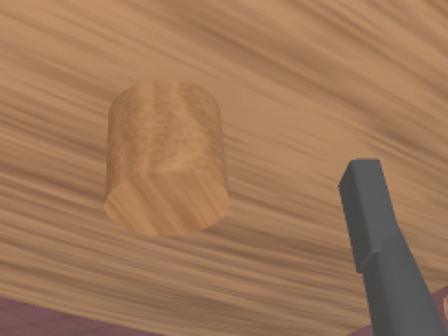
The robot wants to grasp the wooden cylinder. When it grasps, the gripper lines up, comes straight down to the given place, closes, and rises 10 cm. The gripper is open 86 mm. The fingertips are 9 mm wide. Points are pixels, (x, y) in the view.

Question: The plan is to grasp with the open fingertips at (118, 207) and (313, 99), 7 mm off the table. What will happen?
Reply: It slips out as the fingers close.
